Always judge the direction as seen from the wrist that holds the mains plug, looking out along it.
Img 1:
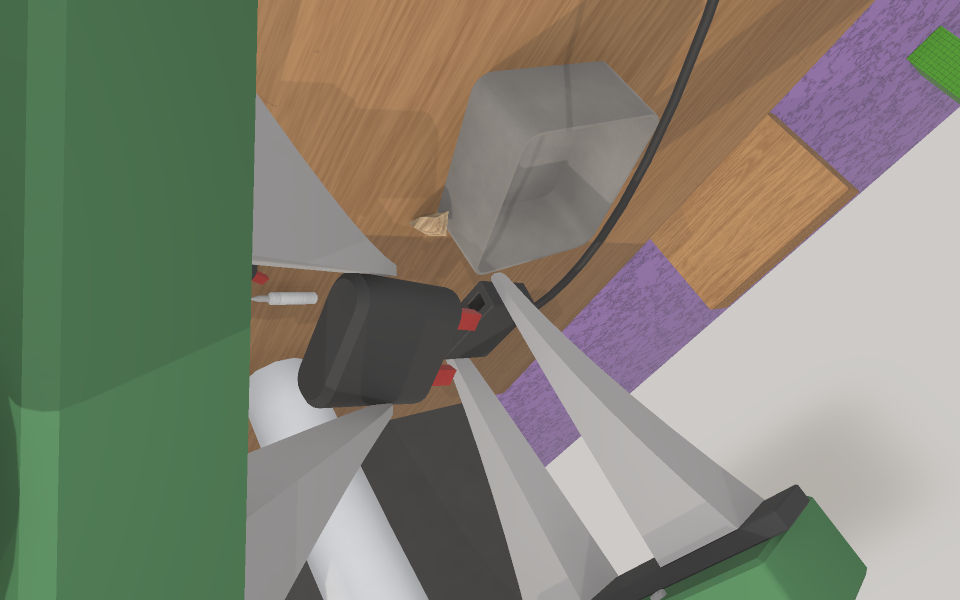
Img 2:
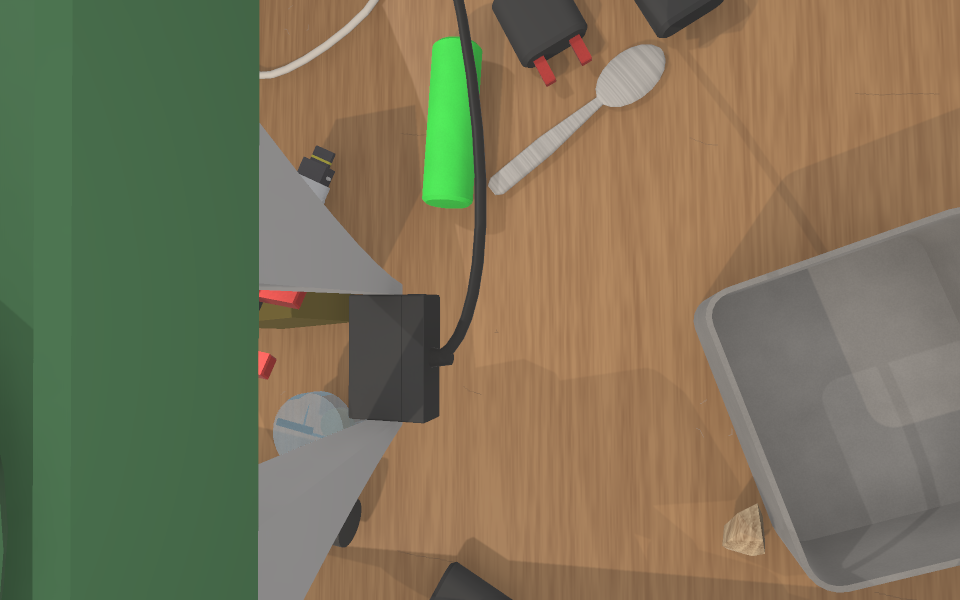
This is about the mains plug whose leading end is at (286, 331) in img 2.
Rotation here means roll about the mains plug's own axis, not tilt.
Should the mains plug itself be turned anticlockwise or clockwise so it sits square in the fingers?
anticlockwise
